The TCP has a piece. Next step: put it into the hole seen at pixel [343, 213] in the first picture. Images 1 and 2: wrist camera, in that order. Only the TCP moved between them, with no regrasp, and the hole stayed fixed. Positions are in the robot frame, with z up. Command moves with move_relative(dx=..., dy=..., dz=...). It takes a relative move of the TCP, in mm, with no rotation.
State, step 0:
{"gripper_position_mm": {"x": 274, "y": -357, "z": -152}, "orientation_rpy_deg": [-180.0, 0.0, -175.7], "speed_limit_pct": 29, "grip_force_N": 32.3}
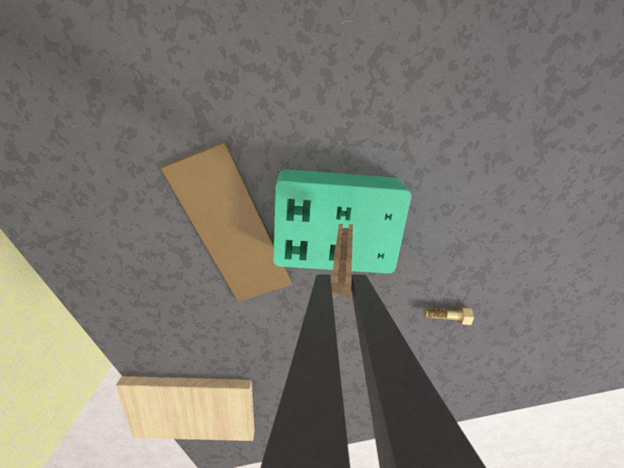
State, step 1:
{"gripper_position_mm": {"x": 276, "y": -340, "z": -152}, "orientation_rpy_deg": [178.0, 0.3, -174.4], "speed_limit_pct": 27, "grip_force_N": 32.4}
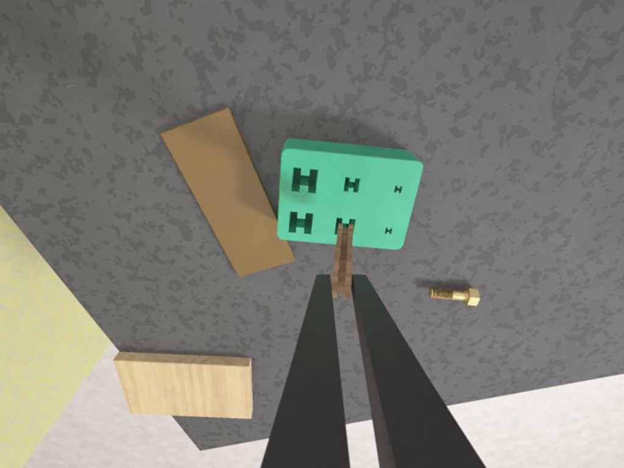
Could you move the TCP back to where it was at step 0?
move_relative(dx=-2, dy=-17, dz=0)

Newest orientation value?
[178.0, 0.3, -174.4]
